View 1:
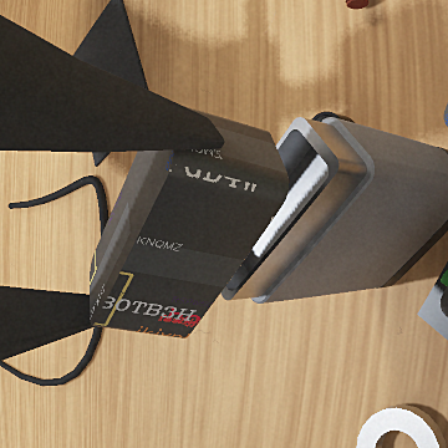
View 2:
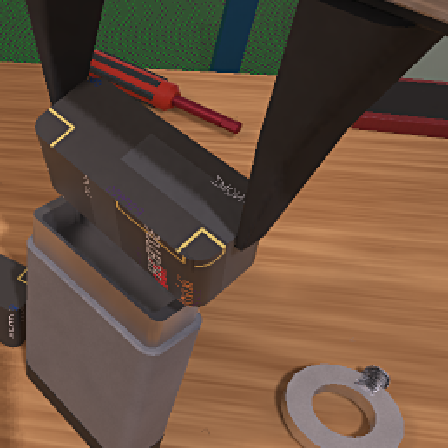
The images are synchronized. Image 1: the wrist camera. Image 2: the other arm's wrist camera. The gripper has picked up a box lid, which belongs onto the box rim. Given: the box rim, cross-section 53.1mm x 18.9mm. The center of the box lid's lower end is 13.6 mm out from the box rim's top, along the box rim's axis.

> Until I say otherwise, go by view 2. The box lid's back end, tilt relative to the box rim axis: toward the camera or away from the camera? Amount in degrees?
toward, 17.6°
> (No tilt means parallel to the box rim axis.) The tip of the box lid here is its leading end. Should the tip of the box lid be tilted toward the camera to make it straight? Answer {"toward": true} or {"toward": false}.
{"toward": true}
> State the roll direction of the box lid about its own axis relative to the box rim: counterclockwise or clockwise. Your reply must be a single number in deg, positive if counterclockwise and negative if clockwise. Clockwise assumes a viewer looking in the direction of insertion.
0.0
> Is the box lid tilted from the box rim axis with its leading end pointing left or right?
right
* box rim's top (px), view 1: x=262, y=214
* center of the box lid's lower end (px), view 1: x=222, y=242
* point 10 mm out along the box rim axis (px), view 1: x=234, y=213
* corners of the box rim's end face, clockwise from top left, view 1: x=299, y=112, x=343, y=164, x=226, y=304, x=198, y=252
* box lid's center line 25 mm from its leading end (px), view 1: x=125, y=222
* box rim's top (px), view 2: x=113, y=248
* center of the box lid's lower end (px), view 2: x=145, y=215
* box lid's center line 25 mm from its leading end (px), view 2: x=141, y=160
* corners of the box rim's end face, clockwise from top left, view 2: x=29, y=212, x=77, y=187, x=209, y=290, x=157, y=324
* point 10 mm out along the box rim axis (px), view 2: x=117, y=223
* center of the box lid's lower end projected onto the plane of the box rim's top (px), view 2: x=138, y=250
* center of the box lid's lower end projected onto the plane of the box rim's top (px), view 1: x=261, y=242
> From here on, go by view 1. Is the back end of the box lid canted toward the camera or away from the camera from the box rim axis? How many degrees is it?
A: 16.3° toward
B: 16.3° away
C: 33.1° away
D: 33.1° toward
B
